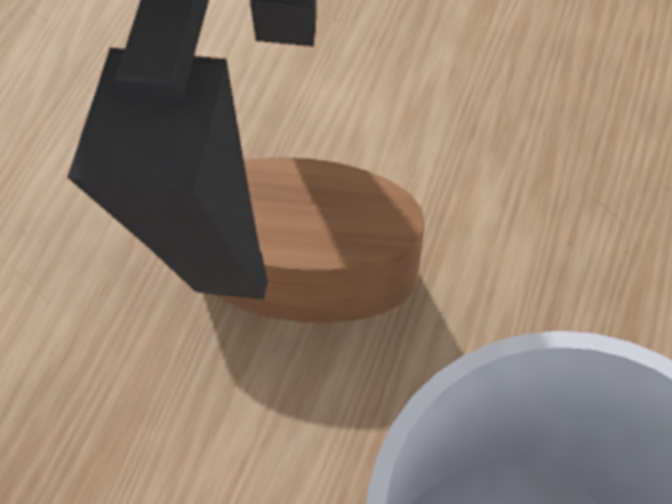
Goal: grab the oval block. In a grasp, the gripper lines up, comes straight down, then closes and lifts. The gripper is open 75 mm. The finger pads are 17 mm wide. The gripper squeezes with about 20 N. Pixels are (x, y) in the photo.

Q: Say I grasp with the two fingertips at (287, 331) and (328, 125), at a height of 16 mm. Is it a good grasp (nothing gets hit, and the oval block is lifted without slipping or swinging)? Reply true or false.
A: true
